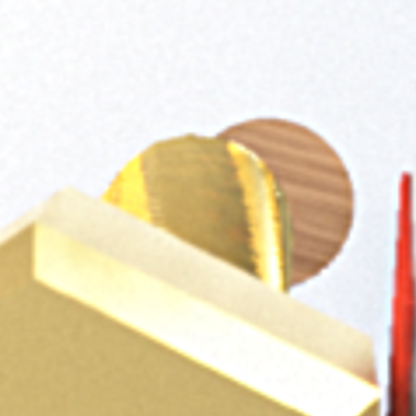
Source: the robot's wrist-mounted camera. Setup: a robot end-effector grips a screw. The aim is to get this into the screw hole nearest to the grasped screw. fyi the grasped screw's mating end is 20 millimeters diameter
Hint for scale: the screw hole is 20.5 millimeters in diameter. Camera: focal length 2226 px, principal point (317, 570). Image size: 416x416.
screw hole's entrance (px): (267, 206)
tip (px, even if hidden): (195, 229)
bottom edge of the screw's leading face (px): (197, 316)
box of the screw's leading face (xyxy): [107, 140, 283, 316]
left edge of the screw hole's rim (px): (180, 206)
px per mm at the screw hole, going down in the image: 8.6
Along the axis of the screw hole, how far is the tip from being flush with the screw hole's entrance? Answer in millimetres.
Unclear when looking along the axis: probably 24 to 51 mm. A look from the side would help.
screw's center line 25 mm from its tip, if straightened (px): (181, 273)
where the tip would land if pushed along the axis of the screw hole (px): (210, 182)
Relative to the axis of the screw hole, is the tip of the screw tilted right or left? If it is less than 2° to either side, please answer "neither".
neither
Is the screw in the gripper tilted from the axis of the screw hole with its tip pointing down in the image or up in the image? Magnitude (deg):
down, 1.1°
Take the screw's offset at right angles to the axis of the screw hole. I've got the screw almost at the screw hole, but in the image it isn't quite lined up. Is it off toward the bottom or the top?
top
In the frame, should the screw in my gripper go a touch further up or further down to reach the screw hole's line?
down
